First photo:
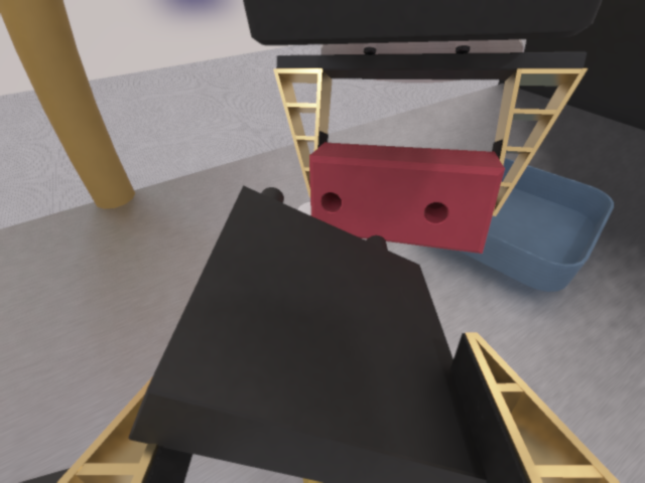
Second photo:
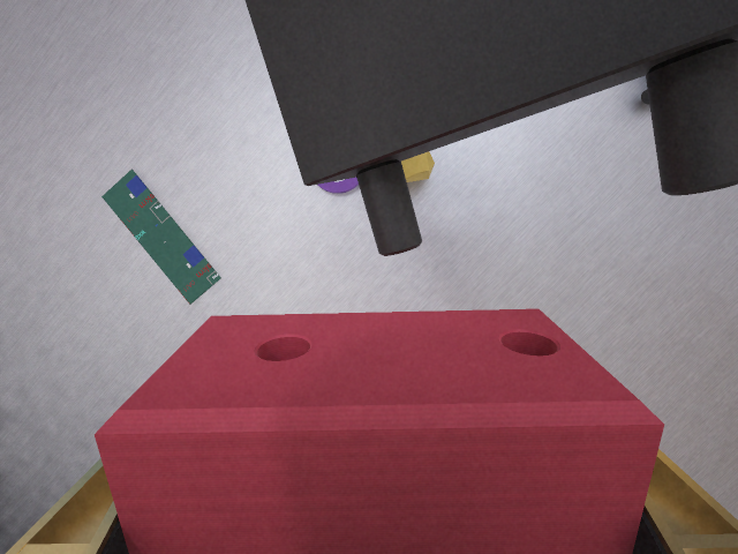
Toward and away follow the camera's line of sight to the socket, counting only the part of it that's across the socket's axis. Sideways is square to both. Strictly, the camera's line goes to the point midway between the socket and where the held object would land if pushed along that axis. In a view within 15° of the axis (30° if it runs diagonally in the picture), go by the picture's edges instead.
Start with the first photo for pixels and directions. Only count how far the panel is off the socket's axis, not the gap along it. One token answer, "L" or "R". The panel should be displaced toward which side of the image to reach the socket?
R
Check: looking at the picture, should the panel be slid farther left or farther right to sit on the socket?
Farther right
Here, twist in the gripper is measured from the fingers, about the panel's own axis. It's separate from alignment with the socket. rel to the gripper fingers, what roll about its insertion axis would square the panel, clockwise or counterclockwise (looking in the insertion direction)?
counterclockwise
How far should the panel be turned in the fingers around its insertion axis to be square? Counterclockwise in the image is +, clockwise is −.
29°
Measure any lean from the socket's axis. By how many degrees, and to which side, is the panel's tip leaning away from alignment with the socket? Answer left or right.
16 degrees, left
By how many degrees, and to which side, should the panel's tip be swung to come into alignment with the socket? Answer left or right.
16 degrees, right
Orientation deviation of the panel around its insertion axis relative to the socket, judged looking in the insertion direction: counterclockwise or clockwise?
clockwise
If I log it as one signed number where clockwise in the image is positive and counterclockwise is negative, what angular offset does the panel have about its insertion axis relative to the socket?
29°
